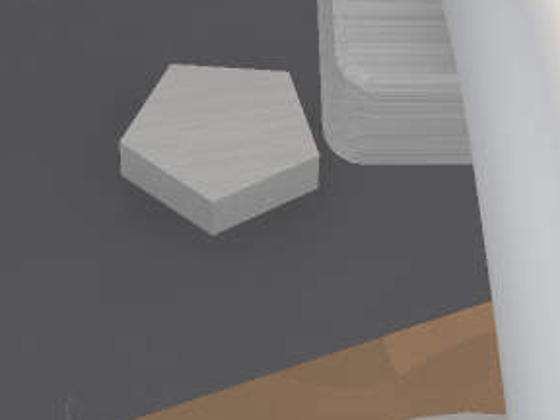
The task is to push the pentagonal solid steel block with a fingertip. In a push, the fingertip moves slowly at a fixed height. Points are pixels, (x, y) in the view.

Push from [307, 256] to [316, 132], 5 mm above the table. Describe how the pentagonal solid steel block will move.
It slides, and turns counterclockwise by about 35° (seen from above).
